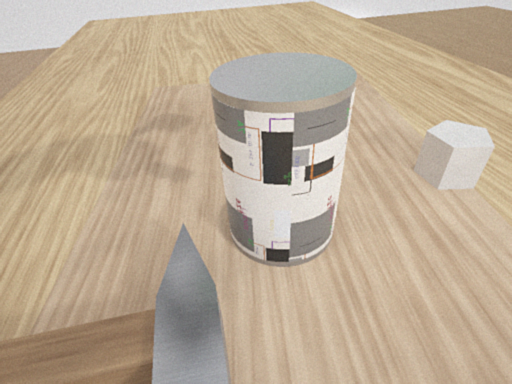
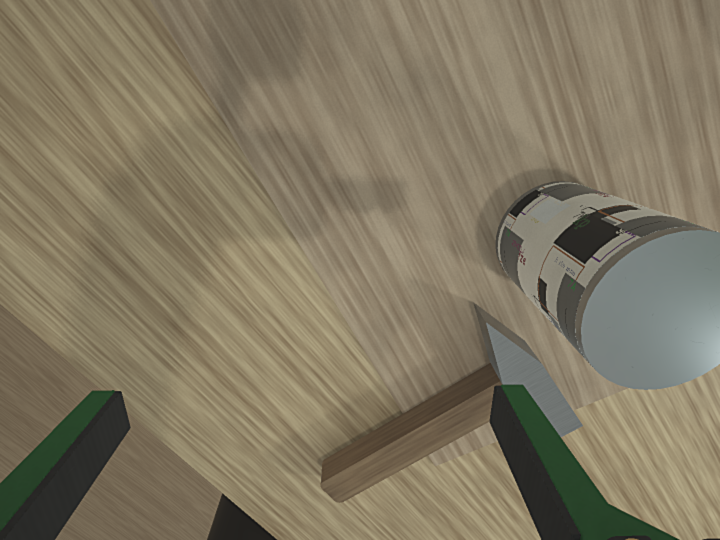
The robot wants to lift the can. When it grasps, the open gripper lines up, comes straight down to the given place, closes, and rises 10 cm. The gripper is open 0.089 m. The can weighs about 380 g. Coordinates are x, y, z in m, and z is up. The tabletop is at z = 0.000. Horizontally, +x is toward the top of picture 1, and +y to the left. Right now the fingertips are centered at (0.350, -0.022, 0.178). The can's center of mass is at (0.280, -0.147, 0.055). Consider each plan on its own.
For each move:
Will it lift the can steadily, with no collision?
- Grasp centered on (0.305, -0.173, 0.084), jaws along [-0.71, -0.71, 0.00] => No.
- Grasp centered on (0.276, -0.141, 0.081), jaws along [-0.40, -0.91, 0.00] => Yes.
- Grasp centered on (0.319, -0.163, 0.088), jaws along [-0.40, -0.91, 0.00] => No.
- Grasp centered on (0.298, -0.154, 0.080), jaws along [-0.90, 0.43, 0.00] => No.
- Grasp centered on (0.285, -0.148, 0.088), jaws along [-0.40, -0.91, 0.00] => Yes.
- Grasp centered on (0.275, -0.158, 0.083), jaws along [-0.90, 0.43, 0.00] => Yes.
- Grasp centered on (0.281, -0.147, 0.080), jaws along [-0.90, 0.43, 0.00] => Yes.
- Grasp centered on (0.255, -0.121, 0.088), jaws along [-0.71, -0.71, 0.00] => No.
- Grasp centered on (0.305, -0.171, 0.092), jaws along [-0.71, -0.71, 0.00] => No.
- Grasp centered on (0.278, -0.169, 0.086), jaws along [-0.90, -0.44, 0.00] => No.
